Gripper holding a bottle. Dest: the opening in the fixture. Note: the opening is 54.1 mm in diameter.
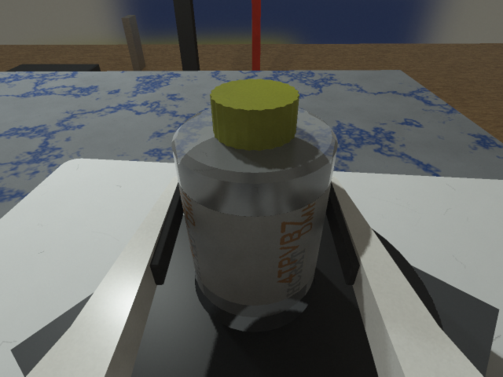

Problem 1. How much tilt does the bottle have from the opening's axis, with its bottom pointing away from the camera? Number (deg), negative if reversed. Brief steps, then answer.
Bottom at (254, 264)
50 mm back along its center line: (254, 171)
If it were straight, that would be at (254, 170)
The difference has a component of 0.2 px nearer to the camera
At about 1.6 px/mm, that's 0.2 / 1.6 = 0.1 mm
Its tail end leans asin(0.1 / 50) = 0° that way
So: 0

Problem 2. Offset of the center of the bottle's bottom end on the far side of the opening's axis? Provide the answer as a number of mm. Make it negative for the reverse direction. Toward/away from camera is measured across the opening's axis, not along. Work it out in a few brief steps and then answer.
Bottom at (254, 264), opening at (254, 273)
Gap along the axis ≈ 6.4 mm
Pushed straight in, it lands at (254, 273)
Its miss has a component of 0.1 px further from the camera
Scale that way ≈ 1.81 px/mm
Offset = 0.1 / 1.81 = 0.1 mm
So: 0.1

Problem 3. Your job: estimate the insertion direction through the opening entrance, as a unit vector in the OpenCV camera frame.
[0.00, 0.81, 0.59]

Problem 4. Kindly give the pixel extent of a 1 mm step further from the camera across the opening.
1.8

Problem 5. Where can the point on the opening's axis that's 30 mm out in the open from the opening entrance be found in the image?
(254, 226)

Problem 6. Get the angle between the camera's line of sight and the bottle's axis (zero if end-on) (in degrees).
39 degrees

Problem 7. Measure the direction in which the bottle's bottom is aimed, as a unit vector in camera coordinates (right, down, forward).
[0.00, 0.81, 0.59]
